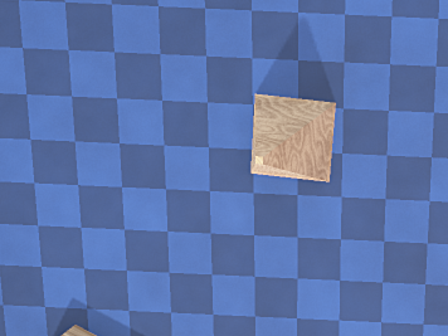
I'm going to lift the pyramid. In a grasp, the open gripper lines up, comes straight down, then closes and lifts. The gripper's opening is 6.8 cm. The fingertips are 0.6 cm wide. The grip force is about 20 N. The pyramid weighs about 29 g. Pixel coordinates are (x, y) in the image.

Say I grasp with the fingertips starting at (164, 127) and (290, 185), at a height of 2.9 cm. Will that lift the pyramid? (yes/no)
no
